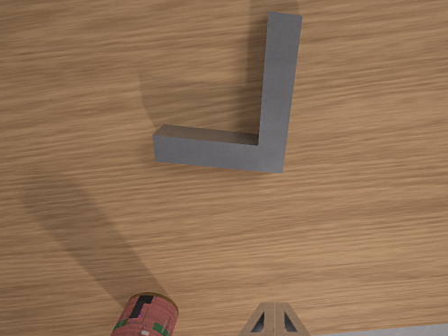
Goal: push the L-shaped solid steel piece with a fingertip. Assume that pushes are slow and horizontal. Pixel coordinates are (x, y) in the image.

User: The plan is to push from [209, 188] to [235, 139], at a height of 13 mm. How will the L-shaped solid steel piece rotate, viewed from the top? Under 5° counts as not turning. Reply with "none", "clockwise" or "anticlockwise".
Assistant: none

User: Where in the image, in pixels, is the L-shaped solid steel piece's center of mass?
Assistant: [246, 120]
